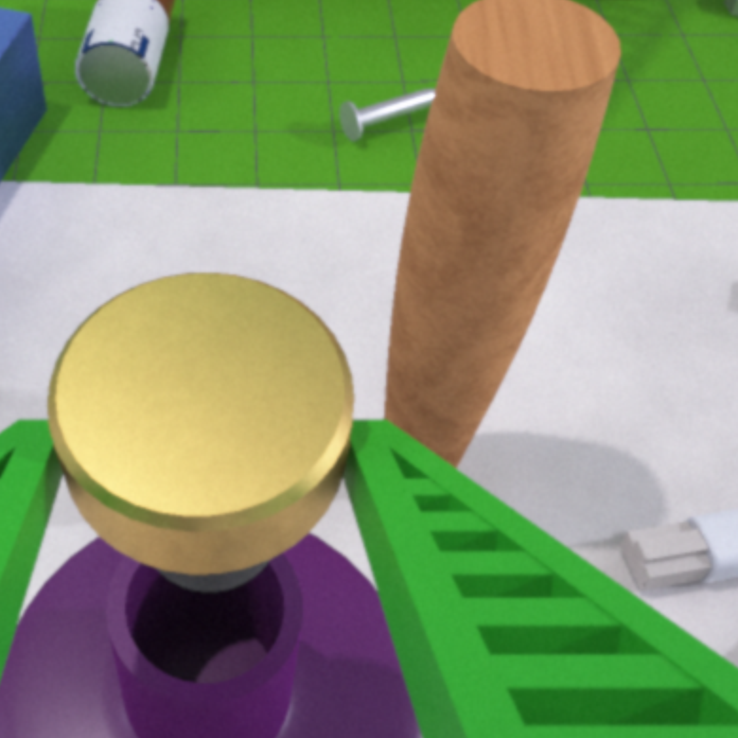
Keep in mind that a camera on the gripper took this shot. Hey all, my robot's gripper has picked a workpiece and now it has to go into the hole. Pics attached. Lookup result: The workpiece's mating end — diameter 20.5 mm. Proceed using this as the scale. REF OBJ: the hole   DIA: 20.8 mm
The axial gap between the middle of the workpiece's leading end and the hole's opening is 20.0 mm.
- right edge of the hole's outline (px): (284, 602)
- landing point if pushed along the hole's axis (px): (211, 598)
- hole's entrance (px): (204, 604)
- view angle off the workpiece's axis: 26 deg
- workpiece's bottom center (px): (210, 525)
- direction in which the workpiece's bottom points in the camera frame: [0.04, 0.59, 0.80]
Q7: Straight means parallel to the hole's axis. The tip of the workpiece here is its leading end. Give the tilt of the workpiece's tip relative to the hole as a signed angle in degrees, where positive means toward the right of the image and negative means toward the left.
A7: +2°
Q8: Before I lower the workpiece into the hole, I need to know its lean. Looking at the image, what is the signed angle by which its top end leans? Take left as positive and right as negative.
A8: 2°
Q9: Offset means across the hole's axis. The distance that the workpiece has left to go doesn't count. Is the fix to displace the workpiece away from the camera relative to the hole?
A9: No
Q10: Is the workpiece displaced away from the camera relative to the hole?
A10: Yes
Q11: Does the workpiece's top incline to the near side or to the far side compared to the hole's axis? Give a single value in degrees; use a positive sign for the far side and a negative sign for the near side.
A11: -2
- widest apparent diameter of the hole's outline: 159 px
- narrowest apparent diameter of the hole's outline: 150 px
